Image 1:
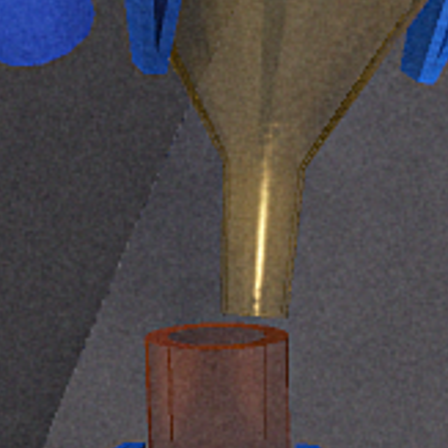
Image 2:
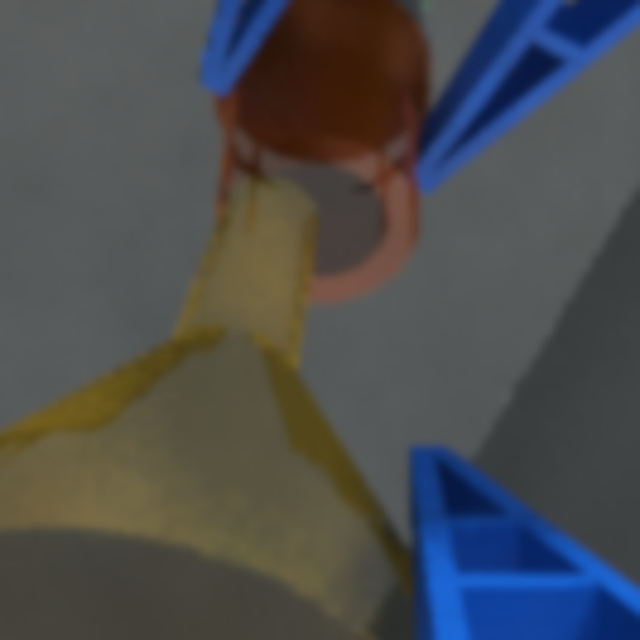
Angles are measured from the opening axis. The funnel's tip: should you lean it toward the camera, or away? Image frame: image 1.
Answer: away

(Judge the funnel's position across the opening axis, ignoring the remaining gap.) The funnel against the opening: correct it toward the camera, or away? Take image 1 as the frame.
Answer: away

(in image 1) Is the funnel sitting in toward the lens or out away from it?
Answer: in

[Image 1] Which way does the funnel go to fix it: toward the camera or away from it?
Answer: Away from the camera, 1.0 mm.

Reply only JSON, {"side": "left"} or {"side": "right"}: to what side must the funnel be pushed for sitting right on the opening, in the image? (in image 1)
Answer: {"side": "left"}

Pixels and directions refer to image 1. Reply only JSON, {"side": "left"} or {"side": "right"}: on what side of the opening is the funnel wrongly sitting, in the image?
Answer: {"side": "right"}

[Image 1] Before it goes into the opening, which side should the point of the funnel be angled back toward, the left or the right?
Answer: It should be angled back toward the right.
